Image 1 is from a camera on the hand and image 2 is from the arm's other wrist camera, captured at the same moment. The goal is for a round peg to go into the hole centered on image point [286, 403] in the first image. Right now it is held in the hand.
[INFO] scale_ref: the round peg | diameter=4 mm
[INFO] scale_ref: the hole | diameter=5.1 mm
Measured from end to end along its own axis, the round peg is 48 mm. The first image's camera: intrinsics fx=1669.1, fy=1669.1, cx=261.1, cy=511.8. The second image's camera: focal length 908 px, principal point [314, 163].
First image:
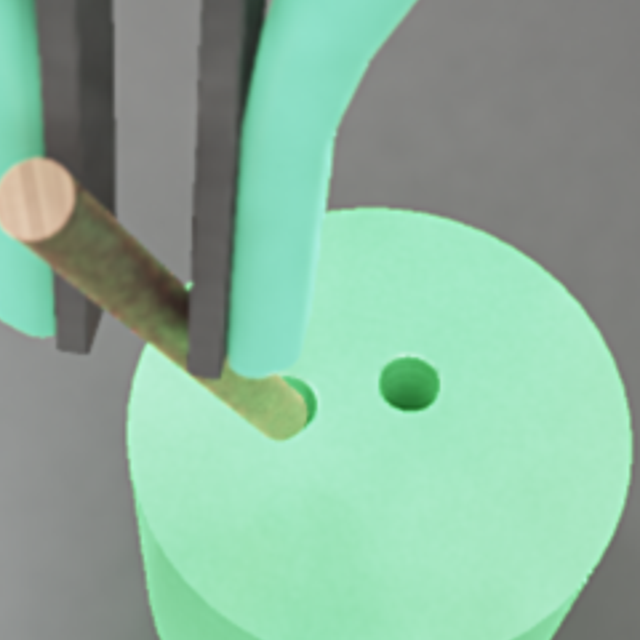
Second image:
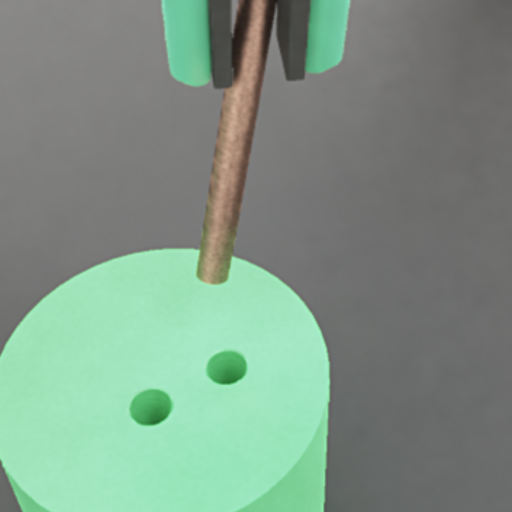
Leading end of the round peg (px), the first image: [281, 414]
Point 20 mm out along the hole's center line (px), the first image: [295, 284]
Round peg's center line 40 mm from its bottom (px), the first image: [93, 251]
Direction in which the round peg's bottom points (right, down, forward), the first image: [0.26, 0.16, 0.95]
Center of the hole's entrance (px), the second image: [226, 366]
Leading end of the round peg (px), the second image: [212, 275]
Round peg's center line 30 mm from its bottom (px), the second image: [251, 41]
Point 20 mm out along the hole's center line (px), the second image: [217, 258]
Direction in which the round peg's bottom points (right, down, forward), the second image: [-0.19, 0.89, 0.42]
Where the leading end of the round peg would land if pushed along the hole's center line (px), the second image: [217, 329]
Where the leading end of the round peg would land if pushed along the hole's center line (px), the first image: [277, 469]
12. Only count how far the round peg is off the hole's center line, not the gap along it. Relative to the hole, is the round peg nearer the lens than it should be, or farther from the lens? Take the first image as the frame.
Nearer
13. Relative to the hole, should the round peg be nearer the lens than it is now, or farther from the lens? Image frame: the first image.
Farther
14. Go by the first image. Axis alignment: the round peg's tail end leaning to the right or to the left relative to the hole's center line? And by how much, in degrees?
Left, 14.9°
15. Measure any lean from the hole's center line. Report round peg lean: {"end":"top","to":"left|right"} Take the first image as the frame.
{"end":"top","to":"left"}
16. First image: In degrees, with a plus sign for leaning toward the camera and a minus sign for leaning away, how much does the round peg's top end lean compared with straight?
+12.9°
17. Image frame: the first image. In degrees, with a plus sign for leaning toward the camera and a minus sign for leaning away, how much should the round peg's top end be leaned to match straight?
-12.9°
